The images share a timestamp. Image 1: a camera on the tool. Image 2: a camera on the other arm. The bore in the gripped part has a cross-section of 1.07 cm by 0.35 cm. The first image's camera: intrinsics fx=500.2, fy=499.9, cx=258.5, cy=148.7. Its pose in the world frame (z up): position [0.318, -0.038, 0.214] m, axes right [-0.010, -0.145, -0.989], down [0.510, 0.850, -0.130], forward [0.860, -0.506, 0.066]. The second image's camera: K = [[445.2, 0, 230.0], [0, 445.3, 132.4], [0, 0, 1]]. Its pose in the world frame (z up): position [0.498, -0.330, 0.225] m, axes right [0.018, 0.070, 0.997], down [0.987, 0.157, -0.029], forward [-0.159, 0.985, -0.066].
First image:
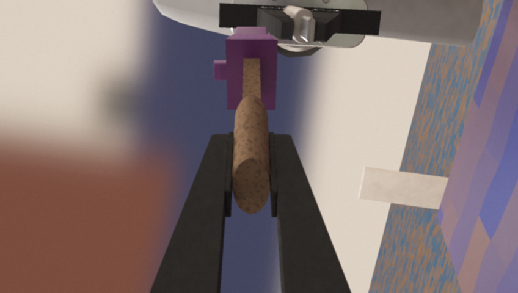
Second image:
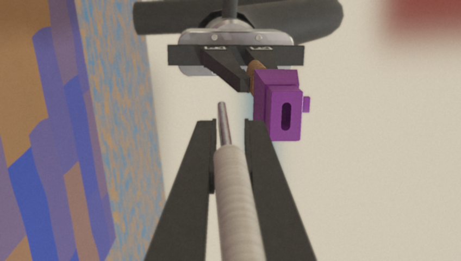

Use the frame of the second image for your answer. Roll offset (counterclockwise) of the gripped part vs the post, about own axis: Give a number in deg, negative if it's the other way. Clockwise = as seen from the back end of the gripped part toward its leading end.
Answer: 2

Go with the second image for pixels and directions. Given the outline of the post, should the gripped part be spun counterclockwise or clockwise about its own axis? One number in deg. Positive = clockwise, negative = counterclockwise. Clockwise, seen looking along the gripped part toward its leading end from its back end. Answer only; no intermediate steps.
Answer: 2

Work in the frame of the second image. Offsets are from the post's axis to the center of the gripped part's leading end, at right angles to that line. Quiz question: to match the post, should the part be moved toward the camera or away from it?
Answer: Toward it

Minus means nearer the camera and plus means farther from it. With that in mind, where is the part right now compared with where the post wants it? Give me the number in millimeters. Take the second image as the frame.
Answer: +13.6 mm

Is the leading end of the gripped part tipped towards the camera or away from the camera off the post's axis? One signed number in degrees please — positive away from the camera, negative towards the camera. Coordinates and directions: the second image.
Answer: -16

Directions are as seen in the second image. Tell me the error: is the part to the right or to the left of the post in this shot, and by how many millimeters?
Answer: To the right, 21.4 millimeters
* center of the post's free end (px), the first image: (310, 30)
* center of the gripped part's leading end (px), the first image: (251, 49)
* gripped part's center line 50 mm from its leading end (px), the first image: (251, 111)
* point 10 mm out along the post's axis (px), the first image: (314, 32)
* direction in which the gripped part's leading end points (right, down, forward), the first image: [-0.01, -0.55, 0.84]
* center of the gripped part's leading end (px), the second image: (286, 116)
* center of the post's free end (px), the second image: (221, 114)
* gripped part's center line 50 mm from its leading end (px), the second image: (264, 89)
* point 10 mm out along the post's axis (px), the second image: (219, 99)
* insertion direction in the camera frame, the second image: [0.09, 0.55, -0.83]
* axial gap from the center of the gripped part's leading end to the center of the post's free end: 0.0094 m
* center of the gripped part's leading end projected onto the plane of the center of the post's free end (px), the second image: (291, 130)
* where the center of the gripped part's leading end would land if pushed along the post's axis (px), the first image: (251, 47)

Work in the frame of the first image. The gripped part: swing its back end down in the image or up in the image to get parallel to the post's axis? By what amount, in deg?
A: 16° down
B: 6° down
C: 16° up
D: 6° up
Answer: C

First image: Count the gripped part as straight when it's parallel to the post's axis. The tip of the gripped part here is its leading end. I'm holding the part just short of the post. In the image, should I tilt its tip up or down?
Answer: Down

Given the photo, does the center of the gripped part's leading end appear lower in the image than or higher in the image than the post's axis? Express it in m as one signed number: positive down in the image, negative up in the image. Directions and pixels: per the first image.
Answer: 0.0068

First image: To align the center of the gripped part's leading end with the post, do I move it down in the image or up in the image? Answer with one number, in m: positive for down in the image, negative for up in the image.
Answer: -0.0068
